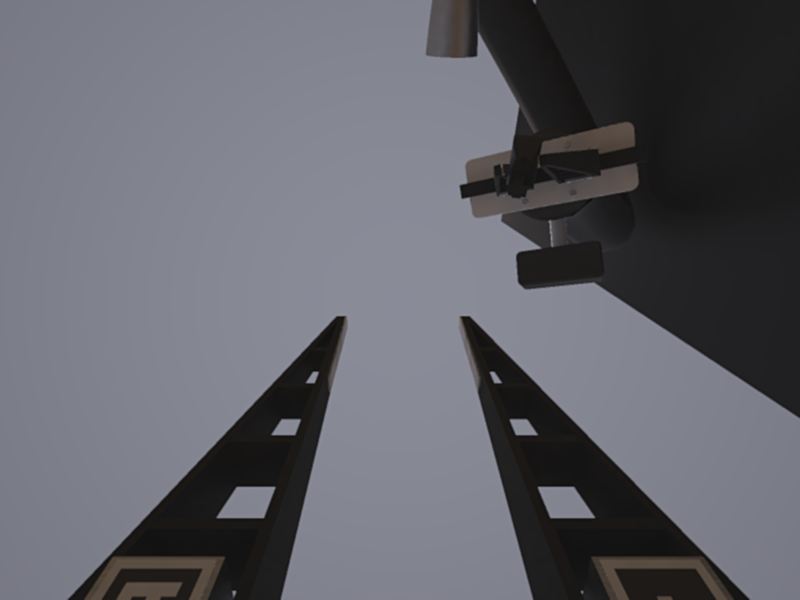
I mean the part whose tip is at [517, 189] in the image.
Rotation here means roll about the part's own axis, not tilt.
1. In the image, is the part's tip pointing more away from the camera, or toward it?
Toward

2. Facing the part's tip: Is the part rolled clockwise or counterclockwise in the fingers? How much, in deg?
Clockwise, 19 deg
